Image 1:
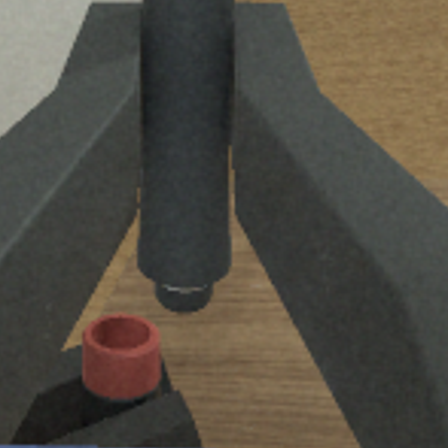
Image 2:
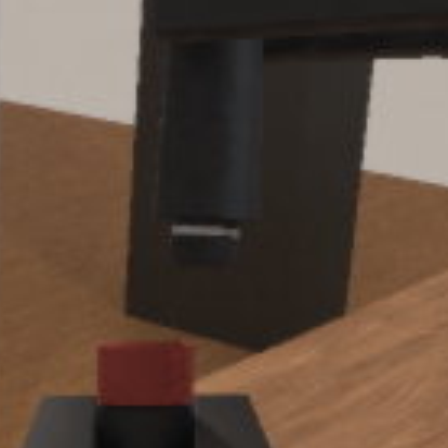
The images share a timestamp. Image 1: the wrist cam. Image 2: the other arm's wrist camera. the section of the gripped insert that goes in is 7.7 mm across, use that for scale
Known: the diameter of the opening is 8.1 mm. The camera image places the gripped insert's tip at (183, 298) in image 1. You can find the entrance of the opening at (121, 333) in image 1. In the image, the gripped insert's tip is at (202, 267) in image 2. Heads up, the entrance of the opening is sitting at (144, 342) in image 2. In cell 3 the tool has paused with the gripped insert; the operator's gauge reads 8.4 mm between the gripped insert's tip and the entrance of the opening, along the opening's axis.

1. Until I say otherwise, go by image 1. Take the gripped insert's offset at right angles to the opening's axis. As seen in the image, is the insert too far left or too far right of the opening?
Too far right
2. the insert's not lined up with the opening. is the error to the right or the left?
to the right
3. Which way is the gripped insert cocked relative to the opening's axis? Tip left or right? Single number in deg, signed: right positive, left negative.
0
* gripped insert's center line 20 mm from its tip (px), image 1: (185, 163)
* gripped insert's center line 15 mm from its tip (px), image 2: (210, 136)
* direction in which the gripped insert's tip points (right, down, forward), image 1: [0.00, 0.94, 0.35]
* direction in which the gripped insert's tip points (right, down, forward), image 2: [-0.05, 1.00, 0.06]
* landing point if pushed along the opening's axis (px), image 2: (203, 341)
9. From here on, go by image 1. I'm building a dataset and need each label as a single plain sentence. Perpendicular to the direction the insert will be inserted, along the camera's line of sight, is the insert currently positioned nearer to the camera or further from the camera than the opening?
It is positioned nearer to the camera.
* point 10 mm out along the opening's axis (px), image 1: (121, 268)
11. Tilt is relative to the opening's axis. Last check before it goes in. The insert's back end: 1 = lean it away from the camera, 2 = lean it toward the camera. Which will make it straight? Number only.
1
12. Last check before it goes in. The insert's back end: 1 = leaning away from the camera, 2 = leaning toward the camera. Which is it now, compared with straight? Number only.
2
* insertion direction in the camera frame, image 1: [0.00, 0.96, 0.29]
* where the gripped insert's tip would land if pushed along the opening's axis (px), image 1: (182, 354)
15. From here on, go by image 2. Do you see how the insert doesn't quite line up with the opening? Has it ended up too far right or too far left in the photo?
It's ended up too far right.
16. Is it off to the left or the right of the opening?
right
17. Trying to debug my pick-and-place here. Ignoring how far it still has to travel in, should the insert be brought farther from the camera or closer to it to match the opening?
Closer
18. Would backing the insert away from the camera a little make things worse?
Yes
